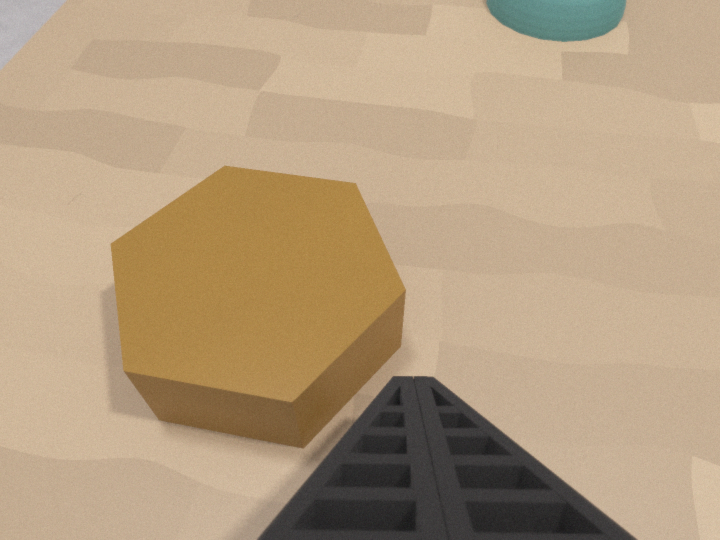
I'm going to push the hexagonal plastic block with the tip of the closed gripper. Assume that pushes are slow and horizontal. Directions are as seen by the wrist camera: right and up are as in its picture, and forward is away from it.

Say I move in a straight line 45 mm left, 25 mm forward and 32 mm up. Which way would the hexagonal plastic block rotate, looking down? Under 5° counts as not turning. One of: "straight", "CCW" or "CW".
straight

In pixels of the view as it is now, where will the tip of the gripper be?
(246, 270)

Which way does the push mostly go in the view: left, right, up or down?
left

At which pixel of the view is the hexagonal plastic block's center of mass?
(261, 296)

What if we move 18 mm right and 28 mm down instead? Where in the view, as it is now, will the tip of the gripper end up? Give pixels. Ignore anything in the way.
(487, 520)
